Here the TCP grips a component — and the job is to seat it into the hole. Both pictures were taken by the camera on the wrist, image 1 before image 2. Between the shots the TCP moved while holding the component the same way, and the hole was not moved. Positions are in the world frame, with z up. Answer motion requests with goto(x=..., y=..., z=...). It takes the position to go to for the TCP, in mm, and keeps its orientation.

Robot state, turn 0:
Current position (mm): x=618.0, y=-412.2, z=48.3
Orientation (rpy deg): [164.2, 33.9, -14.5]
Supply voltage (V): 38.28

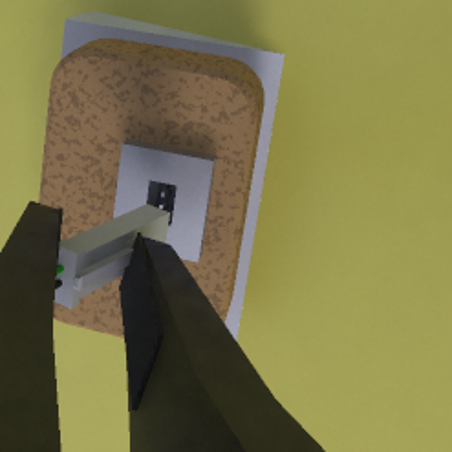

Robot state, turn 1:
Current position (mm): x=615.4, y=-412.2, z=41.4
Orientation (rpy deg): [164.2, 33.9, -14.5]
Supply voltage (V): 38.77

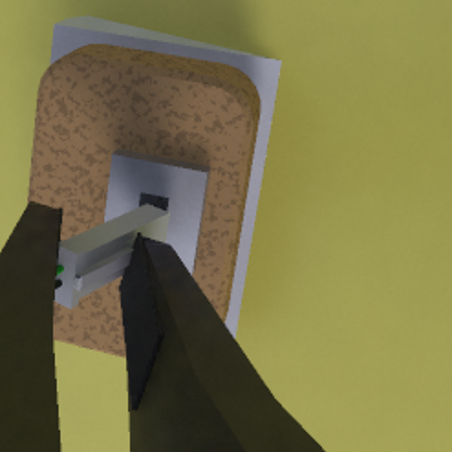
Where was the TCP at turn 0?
x=618.0, y=-412.2, z=48.3

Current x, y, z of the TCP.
x=615.4, y=-412.2, z=41.4
